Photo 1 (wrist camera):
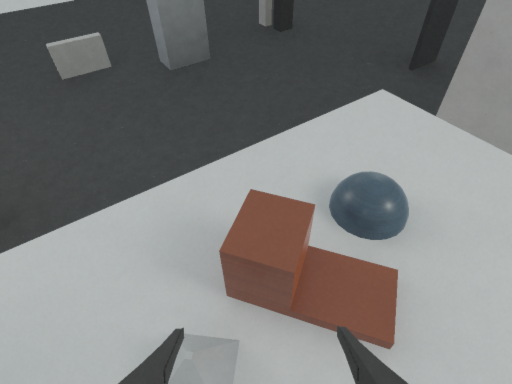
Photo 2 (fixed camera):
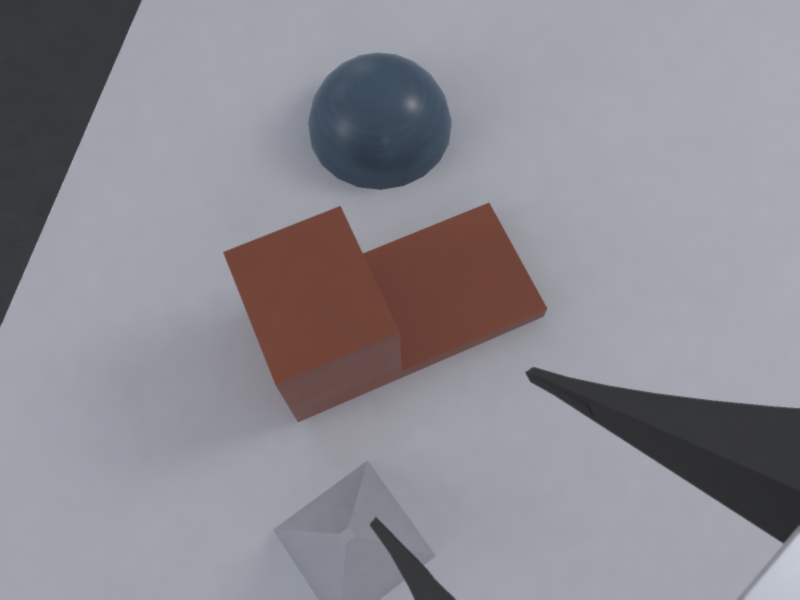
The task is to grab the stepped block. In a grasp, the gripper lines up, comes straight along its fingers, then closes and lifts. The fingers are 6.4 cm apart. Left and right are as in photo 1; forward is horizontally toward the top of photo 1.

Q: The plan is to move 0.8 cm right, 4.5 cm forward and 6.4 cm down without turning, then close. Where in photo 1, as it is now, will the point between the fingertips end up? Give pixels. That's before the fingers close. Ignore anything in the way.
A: (272, 300)

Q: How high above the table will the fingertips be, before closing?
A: 3.3 cm

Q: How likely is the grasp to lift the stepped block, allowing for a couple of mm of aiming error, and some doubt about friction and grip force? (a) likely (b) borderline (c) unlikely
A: c

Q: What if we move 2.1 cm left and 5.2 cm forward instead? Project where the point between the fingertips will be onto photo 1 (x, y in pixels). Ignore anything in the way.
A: (220, 232)

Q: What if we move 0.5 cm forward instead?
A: (260, 320)

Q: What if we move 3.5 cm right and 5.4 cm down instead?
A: (326, 370)

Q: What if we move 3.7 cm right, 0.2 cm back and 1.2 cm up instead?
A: (355, 324)

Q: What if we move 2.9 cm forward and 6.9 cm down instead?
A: (260, 328)
